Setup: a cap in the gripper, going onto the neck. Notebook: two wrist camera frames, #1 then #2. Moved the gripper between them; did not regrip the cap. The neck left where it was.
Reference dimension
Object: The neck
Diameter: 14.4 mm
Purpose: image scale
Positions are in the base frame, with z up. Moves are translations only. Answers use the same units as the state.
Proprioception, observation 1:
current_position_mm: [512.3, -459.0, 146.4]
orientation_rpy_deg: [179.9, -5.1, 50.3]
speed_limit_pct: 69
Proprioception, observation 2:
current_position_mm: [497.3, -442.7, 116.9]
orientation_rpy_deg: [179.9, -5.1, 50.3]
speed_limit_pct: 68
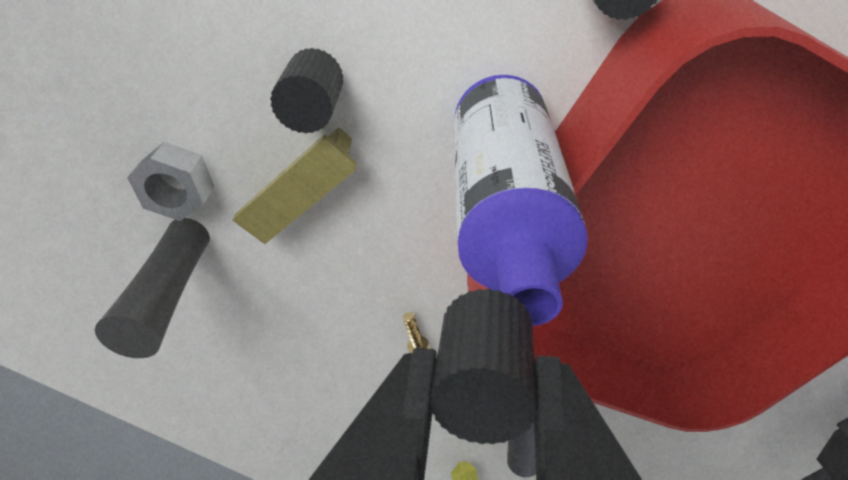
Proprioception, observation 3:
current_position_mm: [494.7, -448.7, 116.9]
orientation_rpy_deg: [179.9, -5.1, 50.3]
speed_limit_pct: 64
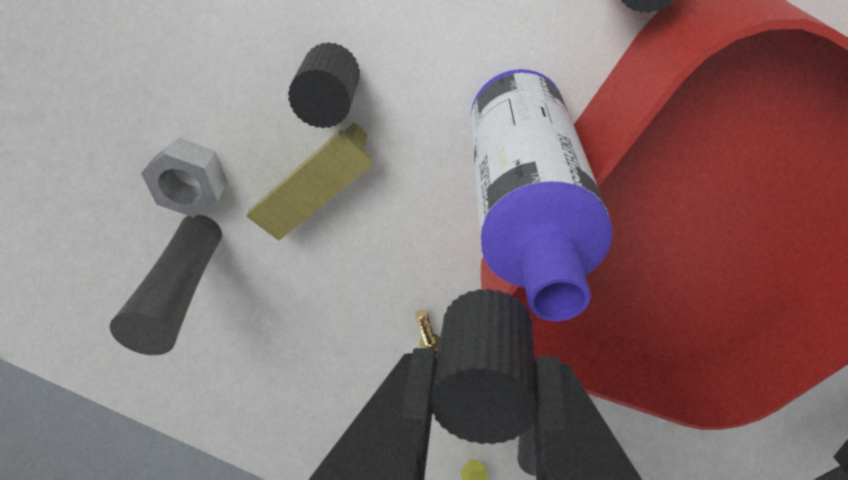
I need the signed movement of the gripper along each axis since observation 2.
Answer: [-2.6, -6.0, 0.0]
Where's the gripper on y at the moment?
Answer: -448.7 mm
